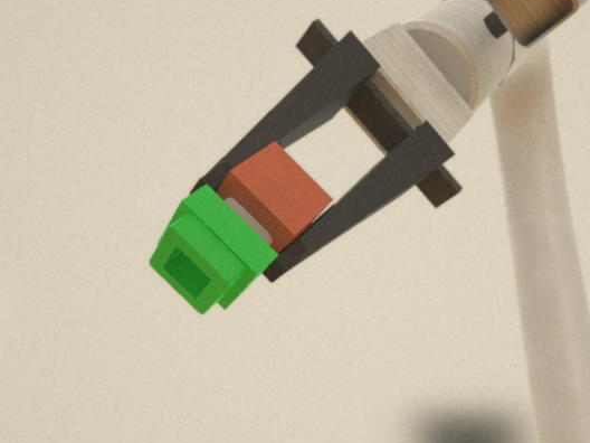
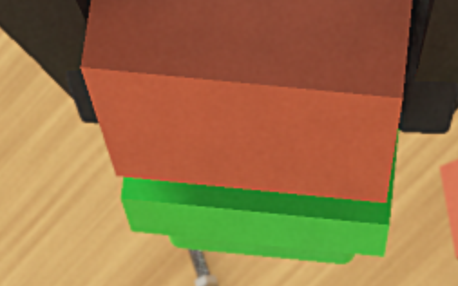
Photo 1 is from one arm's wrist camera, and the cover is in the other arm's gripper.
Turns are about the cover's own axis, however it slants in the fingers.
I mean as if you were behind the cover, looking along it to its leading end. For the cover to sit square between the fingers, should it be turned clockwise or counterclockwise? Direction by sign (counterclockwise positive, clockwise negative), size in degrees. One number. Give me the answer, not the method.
+4
